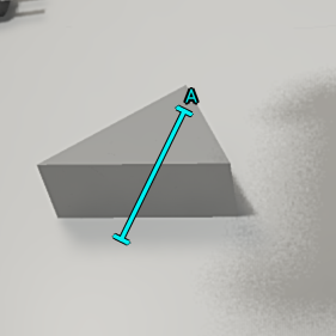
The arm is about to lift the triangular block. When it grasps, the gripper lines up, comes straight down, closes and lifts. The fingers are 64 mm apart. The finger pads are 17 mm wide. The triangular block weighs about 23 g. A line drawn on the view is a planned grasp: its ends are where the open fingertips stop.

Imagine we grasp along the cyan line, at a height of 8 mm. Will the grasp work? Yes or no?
Yes
